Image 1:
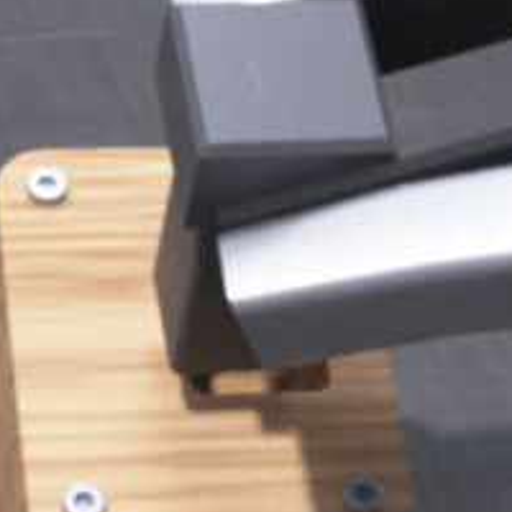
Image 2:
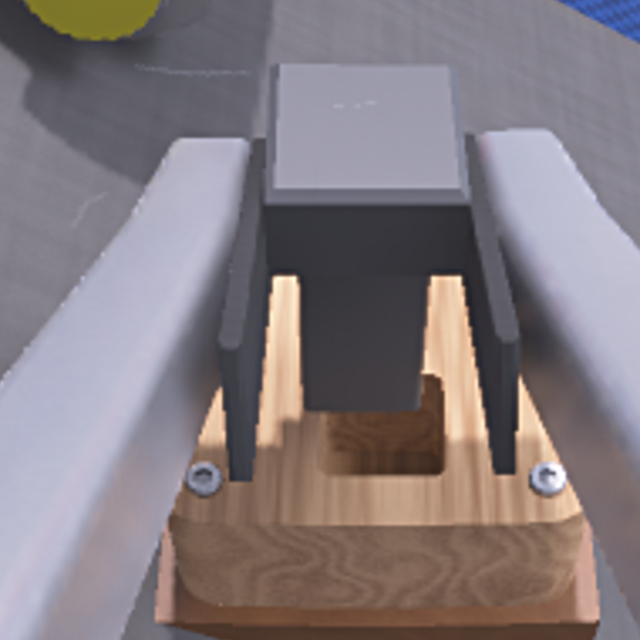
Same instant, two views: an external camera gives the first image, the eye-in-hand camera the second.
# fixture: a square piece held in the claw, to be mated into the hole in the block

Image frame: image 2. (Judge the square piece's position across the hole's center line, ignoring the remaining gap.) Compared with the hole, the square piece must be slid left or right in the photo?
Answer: Right
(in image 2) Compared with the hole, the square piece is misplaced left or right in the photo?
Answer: Left
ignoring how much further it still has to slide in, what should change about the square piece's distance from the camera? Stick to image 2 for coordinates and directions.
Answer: make it closer
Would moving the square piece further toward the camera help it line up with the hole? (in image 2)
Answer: Yes
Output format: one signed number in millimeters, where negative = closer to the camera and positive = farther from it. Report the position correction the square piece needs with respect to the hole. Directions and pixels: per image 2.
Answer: -4.3
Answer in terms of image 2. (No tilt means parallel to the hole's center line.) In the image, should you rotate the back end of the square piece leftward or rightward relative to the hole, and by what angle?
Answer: Leftward, 2°
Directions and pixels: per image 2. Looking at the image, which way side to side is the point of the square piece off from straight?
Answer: Left
